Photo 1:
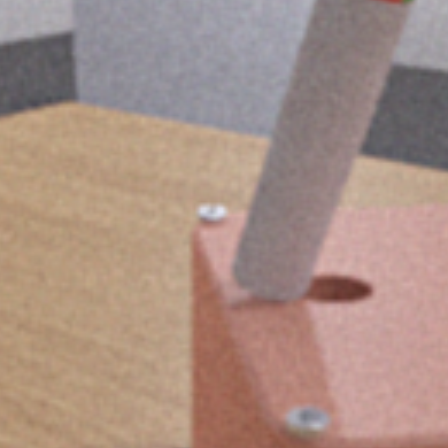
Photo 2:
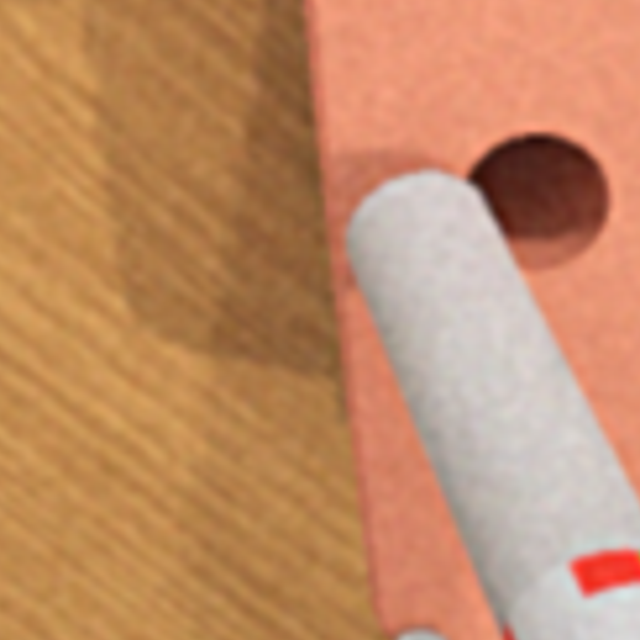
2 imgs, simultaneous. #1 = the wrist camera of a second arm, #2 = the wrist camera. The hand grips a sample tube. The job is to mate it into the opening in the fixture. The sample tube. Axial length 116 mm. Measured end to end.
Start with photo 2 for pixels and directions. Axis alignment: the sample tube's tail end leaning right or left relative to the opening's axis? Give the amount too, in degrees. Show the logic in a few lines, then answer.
Tip at (415, 228)
50 mm back along its center line: (563, 552)
If it were straight, that would be at (426, 470)
The difference has a component of 126.1 px right
At about 11.9 px/mm, that's 126.1 / 11.9 = 10.6 mm
Its tail end leans asin(10.6 / 50) = 12° that way, so its tip points left
=> 12° right
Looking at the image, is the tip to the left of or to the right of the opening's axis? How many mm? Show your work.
Tip at (415, 228), opening at (535, 202)
Gap along the axis ≈ 2.3 mm
Pushed straight in, it lands at (414, 219)
Its miss has a component of 122.0 px left
Scale that way ≈ 9.29 px/mm
Offset = 122.0 / 9.29 = 13.1 mm
=> 13.1 mm left
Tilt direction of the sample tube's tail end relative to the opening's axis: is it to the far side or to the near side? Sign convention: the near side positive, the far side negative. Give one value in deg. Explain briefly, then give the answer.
Tip at (415, 228)
50 mm back along its center line: (563, 552)
If it were straight, that would be at (426, 470)
The difference has a component of 112.9 px to the far side
At about 9.83 px/mm, that's 112.9 / 9.83 = 11.5 mm
Its tail end leans asin(11.5 / 50) = 13° that way, so its tip points to the near side
=> -13
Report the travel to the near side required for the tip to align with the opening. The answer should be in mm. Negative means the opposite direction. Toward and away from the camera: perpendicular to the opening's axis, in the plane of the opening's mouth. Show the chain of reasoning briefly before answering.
Photo 2: tip at (415, 228), opening at (535, 202)
Photo 1: tip at (267, 281), opening at (332, 288)
Let g be the gap along the axis, d the offset away from photo 2's camera, and s the offset to the right in photo 2
s ≈ -13.1 mm
In photo 2 it looks 0.2 mm out along the axis: 0.4 g + 0.91 d + 0.07 s = 0.2
In photo 1 it looks 0.8 mm out along the axis: 0.94 g - 0.34 d + 0.1 s = 0.8
Solving: g = 2.3 mm, d = 0.2 mm
=> 0.2
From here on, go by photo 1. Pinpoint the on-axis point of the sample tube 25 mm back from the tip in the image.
(307, 165)
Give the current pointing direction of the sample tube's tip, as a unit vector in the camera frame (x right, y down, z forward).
[-0.23, 0.74, 0.63]
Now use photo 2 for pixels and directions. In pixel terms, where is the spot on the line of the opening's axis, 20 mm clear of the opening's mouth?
(551, 282)
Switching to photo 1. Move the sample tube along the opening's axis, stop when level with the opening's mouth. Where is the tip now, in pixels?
(267, 293)
